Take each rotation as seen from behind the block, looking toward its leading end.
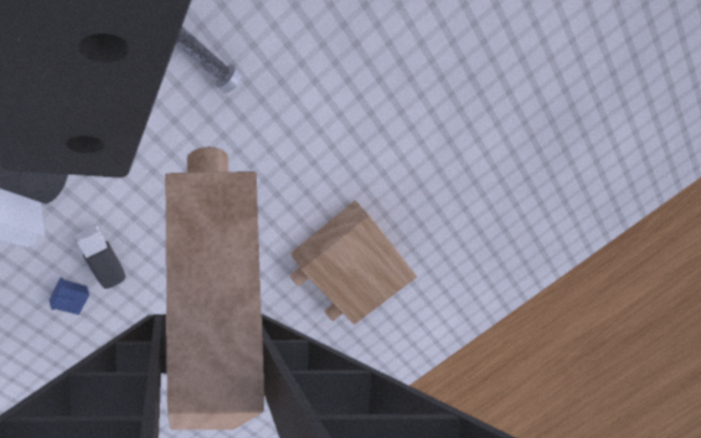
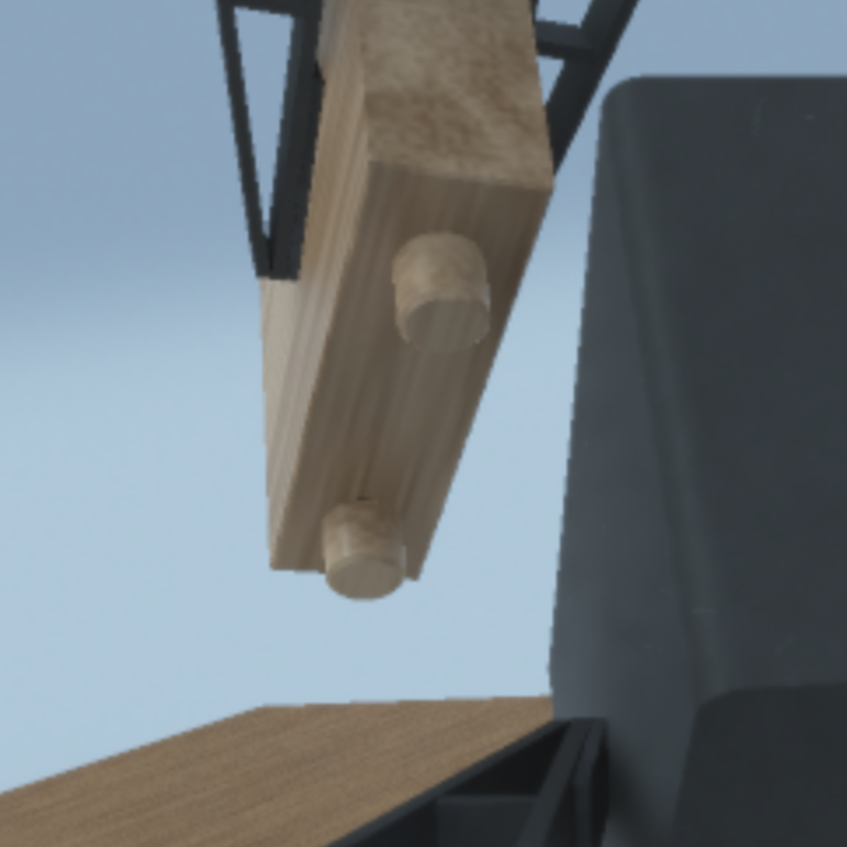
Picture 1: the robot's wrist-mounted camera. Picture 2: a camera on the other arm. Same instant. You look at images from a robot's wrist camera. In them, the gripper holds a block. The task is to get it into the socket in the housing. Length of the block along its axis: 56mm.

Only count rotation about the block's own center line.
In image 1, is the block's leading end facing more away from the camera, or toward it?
Away
